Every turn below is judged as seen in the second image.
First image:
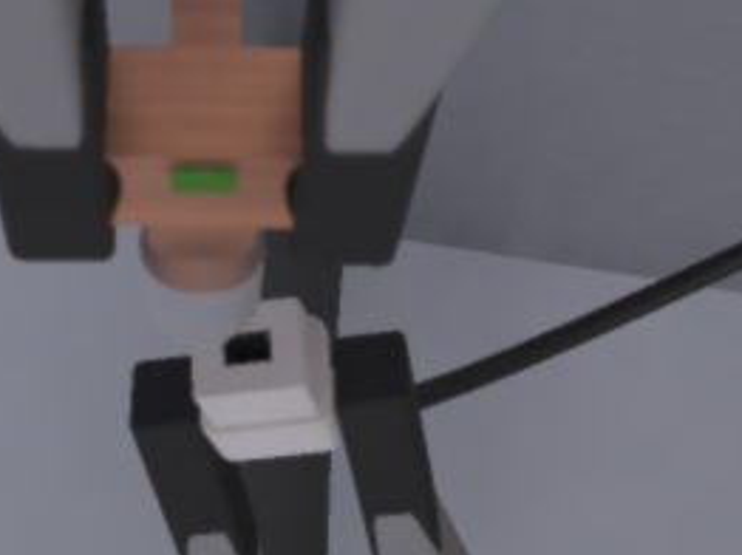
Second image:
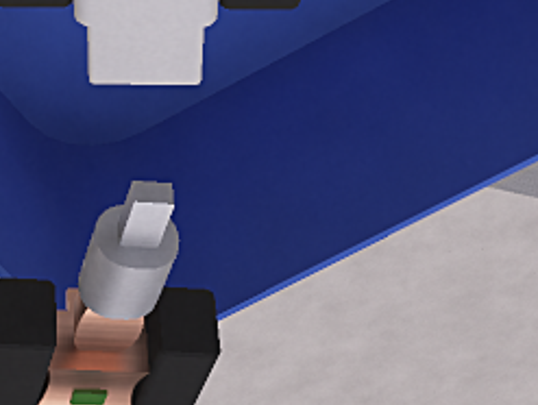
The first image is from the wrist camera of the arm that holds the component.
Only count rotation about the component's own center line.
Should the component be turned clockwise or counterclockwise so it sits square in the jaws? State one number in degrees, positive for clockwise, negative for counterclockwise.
0
